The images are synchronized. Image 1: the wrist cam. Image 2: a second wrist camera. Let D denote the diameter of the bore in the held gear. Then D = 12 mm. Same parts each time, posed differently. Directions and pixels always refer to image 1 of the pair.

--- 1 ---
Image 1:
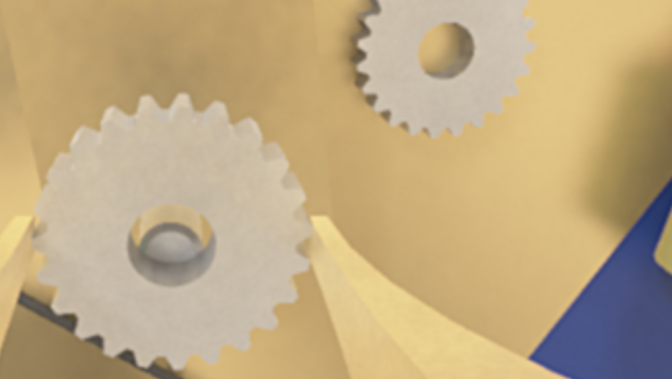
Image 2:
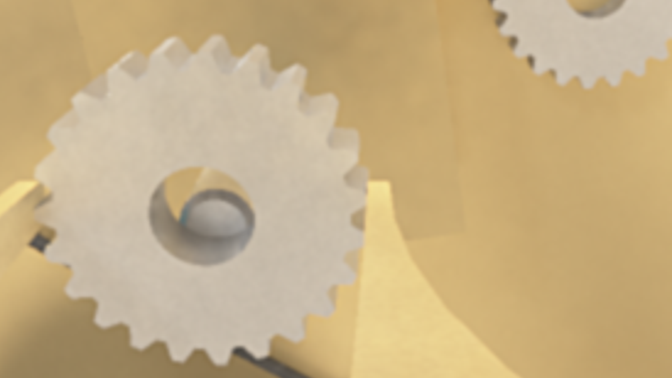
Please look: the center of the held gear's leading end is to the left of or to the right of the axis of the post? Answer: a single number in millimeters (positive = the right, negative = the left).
0.1
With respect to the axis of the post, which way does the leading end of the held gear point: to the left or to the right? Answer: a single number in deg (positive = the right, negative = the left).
0
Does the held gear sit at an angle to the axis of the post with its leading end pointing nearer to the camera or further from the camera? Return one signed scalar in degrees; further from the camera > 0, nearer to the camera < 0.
0
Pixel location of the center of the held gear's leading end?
(171, 224)
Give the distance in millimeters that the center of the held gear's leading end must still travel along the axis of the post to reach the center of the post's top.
0.1 mm

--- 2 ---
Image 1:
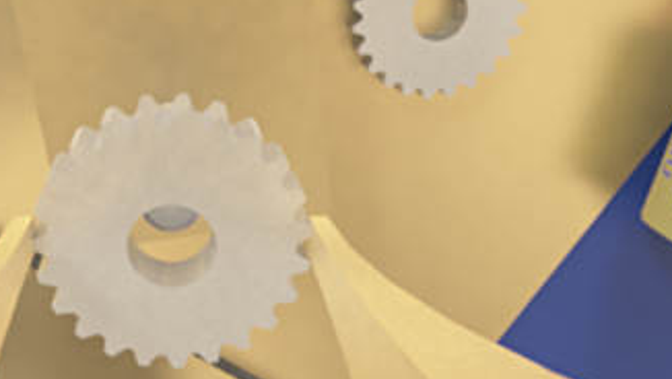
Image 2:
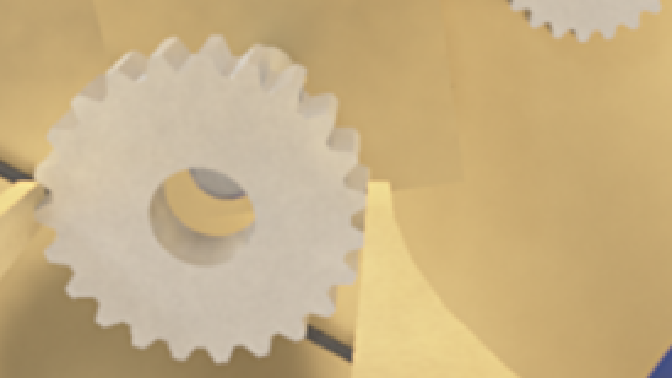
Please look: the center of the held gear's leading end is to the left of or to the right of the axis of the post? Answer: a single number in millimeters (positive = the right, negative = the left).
0.1
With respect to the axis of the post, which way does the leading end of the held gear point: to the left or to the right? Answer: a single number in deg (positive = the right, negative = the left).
0
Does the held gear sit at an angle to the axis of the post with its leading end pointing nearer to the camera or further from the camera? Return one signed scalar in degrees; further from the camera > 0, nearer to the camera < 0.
0
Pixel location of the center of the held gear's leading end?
(171, 223)
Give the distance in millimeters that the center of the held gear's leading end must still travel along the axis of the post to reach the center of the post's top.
8.1 mm
